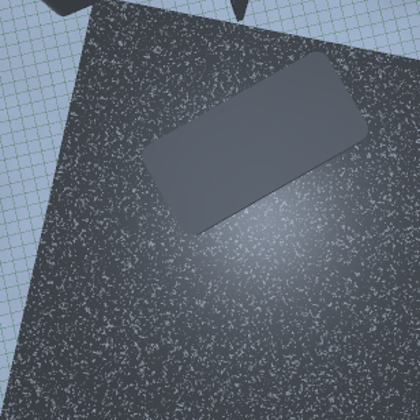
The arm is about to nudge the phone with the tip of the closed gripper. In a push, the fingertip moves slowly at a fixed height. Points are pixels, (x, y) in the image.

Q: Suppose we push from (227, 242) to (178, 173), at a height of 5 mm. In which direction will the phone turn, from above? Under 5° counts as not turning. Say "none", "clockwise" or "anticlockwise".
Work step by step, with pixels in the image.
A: In the image, it goes mostly up.
The center of mass is at (255, 143).
The push's line passes left of the center of mass.
Pushing up, left of the center of mass, turns it clockwise.
Answer: clockwise
